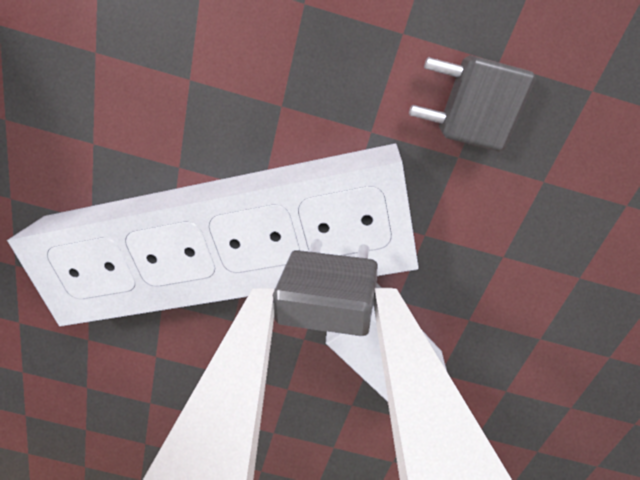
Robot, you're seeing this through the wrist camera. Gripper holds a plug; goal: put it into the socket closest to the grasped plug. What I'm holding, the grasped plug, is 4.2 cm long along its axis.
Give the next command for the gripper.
Swing the plug's rear end 8° to the right and 7° nearer to the camera, pivoting on its tip. Turn it 14° anticlockwise, as seen from its rear end. Move the plug 1.4 mm to the right and 2.1 mm nearer to the camera. Then guide it straight in.

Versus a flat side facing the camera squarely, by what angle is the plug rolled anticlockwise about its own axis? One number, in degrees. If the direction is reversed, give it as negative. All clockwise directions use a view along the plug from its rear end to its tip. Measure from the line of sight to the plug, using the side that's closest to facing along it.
12
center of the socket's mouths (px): [345, 224]
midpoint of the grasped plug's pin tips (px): [340, 245]
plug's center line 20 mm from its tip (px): [331, 275]
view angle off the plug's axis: 35°
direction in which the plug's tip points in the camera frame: [0.20, -0.55, 0.81]
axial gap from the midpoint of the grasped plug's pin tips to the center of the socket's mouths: 15.7 mm
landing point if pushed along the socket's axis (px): [341, 228]
